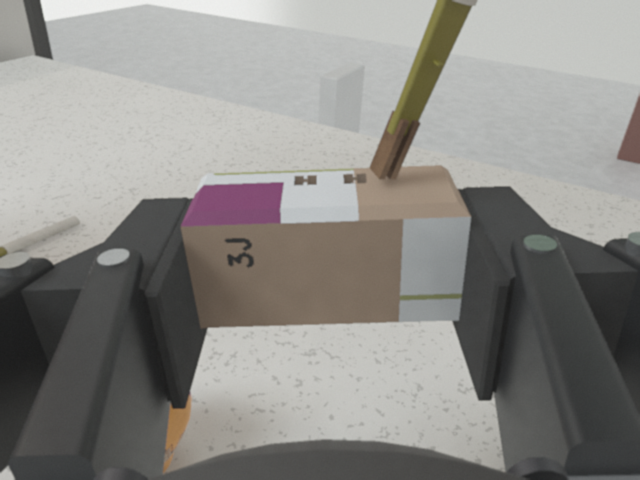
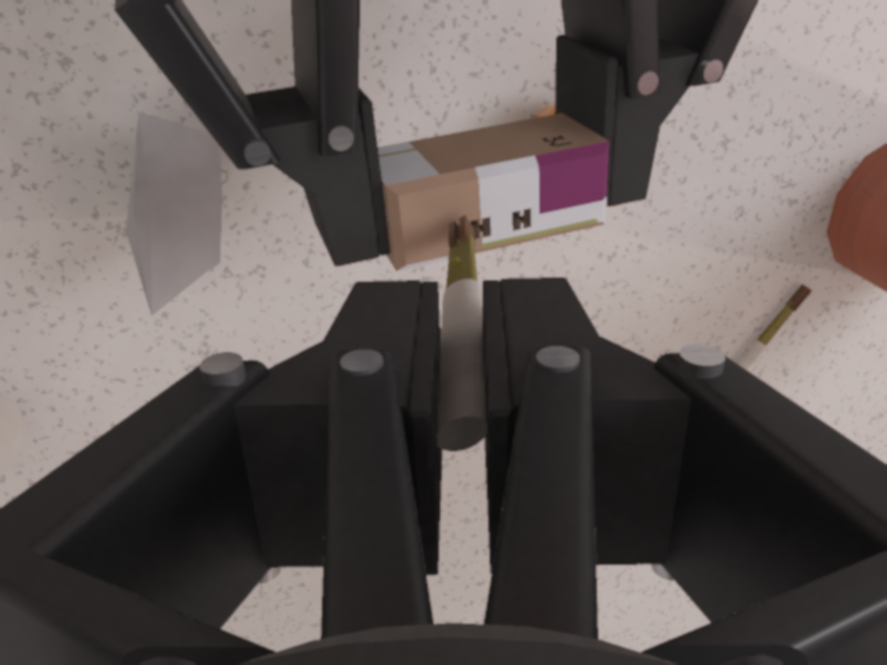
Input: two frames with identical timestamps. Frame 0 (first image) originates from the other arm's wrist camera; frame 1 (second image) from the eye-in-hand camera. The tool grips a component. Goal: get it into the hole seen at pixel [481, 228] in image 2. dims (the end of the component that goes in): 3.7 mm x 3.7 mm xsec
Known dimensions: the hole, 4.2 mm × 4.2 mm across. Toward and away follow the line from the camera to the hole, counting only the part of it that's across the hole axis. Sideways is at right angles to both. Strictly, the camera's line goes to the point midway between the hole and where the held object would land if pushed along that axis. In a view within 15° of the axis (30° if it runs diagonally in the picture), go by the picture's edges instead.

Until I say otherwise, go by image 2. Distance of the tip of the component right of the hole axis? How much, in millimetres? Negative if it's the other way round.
-2.6
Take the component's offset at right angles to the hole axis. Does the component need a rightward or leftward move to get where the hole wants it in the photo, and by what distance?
Rightward, 2.6 mm
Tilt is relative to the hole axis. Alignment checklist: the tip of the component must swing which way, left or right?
left
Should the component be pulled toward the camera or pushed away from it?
pushed
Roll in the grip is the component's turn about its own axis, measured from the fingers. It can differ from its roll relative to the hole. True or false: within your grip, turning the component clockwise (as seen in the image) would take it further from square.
False
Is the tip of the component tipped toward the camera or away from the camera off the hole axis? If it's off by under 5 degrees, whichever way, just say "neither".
Away
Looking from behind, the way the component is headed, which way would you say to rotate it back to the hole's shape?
Clockwise.
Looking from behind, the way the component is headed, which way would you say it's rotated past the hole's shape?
Counterclockwise.
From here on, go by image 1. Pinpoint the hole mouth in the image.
[355, 178]
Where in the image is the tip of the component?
[382, 173]
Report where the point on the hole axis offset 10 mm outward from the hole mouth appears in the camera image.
[354, 125]
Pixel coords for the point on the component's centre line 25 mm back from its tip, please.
[441, 34]
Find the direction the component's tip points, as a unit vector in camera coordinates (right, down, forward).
[-0.29, 0.78, 0.56]
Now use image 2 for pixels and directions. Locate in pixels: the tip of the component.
[461, 226]
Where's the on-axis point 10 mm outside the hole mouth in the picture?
[499, 248]
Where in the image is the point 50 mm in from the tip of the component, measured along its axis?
[461, 355]
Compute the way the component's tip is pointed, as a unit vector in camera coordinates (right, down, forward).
[0.02, -0.49, 0.87]
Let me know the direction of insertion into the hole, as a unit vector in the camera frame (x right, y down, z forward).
[-0.32, -0.50, 0.81]
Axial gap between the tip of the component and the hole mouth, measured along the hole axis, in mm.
1.7 mm
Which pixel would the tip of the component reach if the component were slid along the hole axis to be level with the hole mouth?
[458, 223]
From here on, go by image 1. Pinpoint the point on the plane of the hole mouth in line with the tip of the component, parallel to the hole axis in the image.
[382, 182]
